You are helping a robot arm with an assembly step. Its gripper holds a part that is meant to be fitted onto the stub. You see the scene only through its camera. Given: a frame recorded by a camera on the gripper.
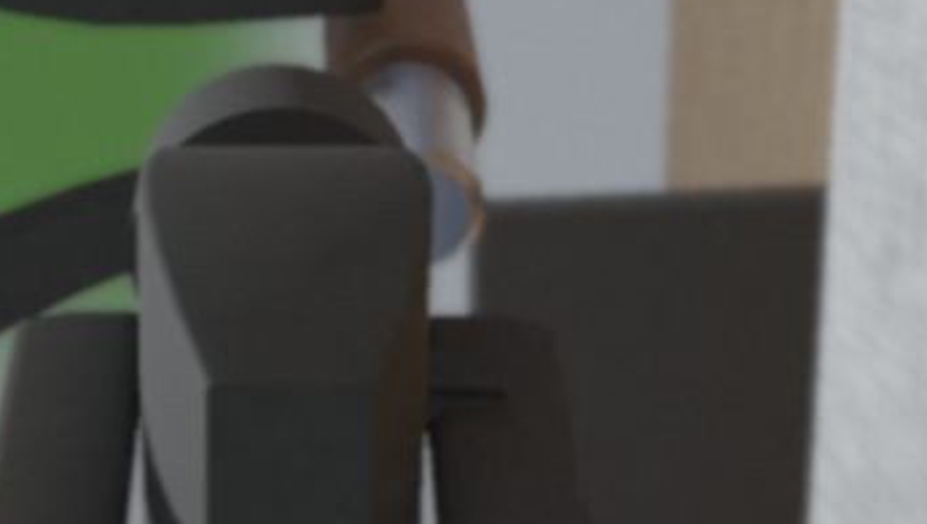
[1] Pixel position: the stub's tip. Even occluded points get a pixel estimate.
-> (418, 215)
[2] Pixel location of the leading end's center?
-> (277, 198)
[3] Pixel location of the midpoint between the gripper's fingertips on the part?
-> (283, 335)
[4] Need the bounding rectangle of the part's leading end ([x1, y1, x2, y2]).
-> [140, 63, 414, 327]
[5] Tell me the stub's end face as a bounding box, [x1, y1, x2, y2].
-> [365, 167, 472, 262]
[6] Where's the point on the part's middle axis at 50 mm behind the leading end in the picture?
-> (287, 470)
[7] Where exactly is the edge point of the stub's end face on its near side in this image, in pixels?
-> (416, 166)
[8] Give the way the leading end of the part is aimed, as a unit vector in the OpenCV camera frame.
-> [0.00, -0.33, 0.95]
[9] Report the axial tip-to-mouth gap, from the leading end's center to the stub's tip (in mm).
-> 7.2 mm
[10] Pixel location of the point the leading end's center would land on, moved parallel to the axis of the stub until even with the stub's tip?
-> (277, 156)
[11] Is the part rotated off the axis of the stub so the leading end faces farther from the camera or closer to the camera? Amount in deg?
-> farther, 10°
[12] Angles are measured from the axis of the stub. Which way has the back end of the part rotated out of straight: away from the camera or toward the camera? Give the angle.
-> Toward the camera, 10°
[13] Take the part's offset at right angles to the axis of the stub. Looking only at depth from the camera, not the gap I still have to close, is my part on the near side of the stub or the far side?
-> It's on the near side.
